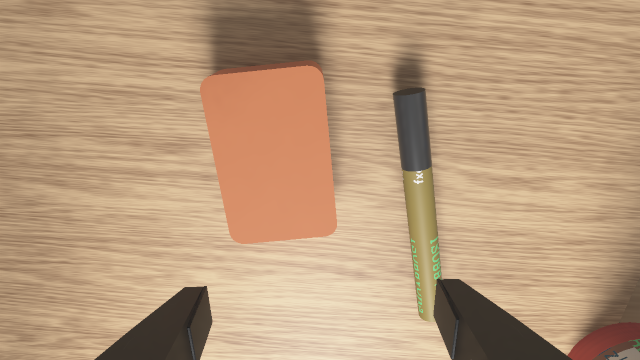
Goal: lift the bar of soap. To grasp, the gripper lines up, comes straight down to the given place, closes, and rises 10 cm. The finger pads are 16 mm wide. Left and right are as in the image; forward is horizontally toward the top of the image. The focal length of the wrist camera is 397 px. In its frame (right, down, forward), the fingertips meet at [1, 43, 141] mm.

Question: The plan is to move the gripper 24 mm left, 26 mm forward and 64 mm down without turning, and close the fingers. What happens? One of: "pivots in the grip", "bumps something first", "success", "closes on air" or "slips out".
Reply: closes on air
